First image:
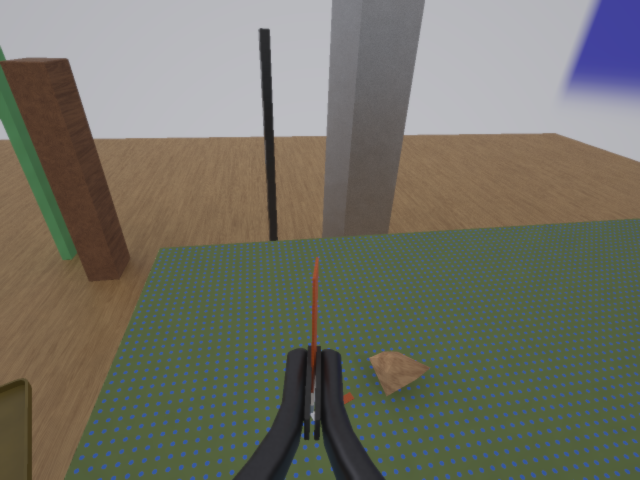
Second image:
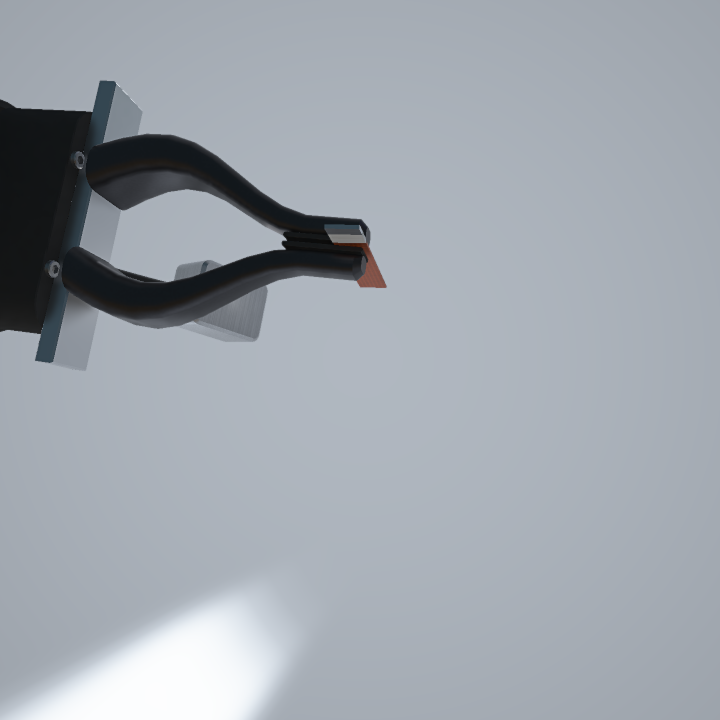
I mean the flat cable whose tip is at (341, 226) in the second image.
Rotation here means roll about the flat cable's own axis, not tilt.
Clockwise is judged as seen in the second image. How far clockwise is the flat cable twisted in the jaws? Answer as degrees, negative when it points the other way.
-4.3
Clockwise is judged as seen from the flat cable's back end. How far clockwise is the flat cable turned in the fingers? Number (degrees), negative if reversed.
4.3
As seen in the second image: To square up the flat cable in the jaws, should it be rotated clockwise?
yes
